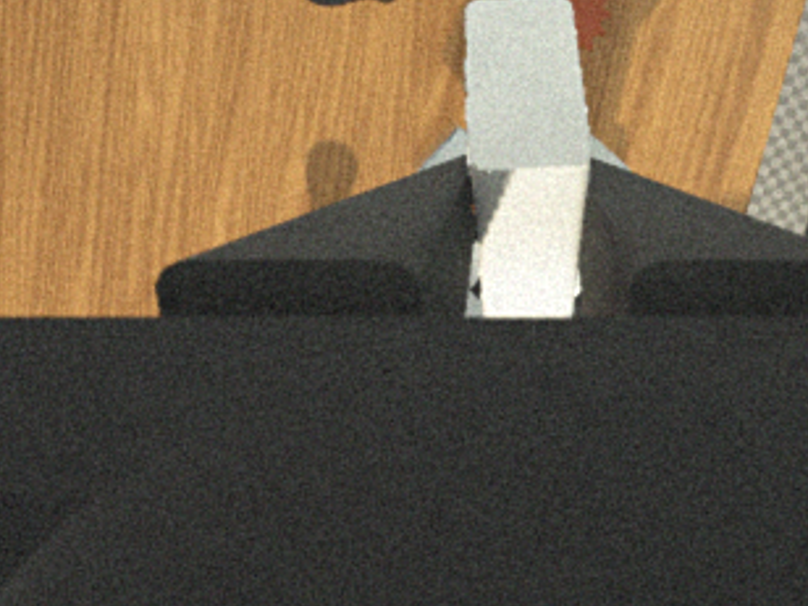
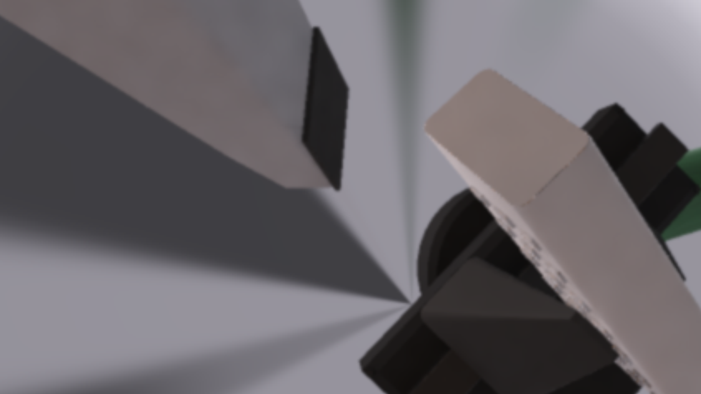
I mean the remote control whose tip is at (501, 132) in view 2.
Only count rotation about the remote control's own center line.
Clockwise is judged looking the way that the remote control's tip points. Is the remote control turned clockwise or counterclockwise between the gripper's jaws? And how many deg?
counterclockwise, 4 degrees

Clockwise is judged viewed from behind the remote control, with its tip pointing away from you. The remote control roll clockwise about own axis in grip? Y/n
no

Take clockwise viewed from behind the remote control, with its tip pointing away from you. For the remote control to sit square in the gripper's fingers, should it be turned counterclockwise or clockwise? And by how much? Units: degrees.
clockwise, 4 degrees

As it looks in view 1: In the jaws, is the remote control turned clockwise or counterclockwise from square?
counterclockwise
